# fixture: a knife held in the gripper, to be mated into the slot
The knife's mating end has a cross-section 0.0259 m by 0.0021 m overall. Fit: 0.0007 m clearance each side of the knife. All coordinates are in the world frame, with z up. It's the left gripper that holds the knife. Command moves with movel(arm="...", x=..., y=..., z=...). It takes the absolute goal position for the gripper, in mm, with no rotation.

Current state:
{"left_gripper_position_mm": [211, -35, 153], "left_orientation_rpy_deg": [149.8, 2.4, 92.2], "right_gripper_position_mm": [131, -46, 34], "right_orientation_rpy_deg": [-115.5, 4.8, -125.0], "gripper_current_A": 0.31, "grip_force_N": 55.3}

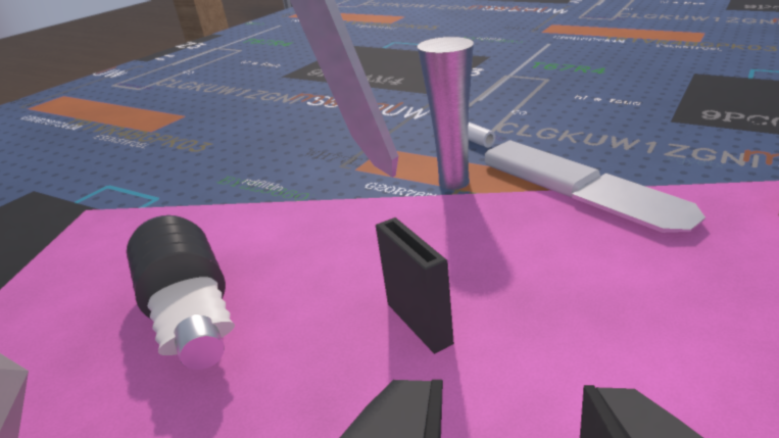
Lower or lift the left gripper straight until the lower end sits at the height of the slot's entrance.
movel(arm="left", x=211, y=-35, z=127)
